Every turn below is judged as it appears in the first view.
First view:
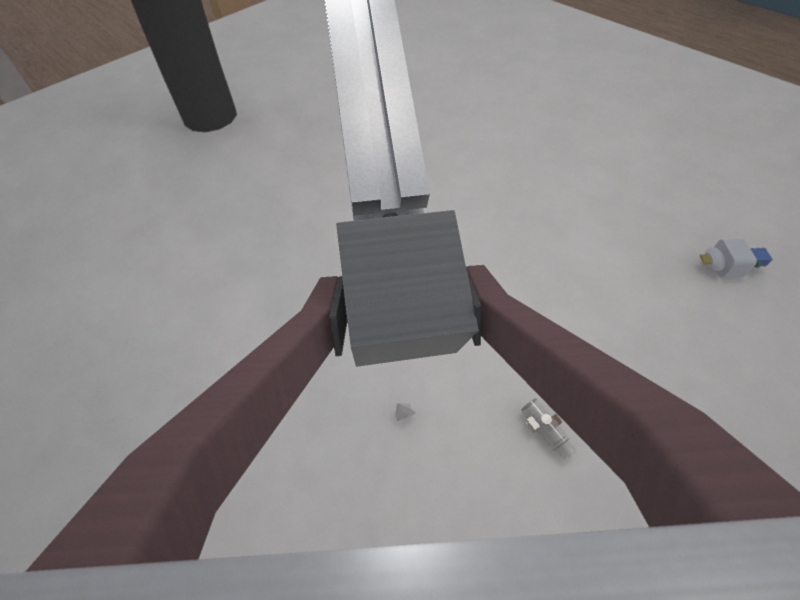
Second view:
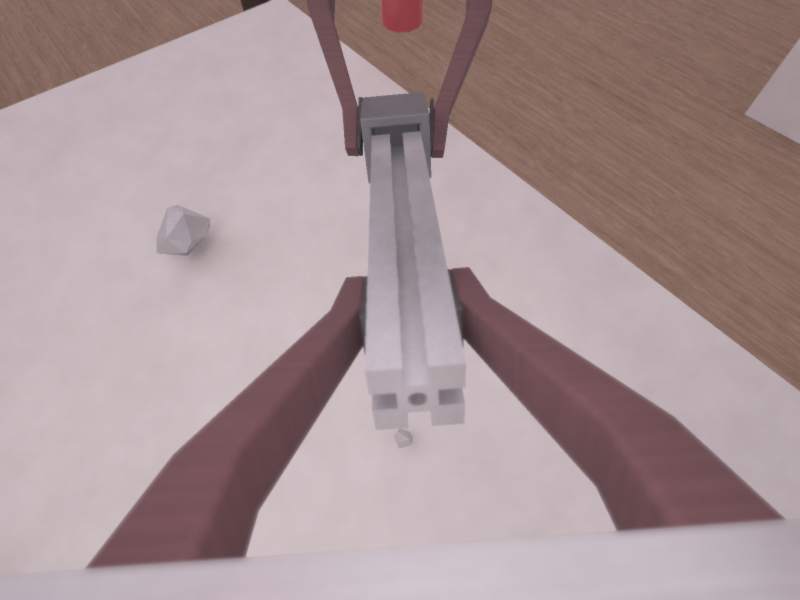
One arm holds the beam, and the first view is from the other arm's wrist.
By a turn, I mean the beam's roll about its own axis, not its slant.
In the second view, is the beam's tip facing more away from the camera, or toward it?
Away
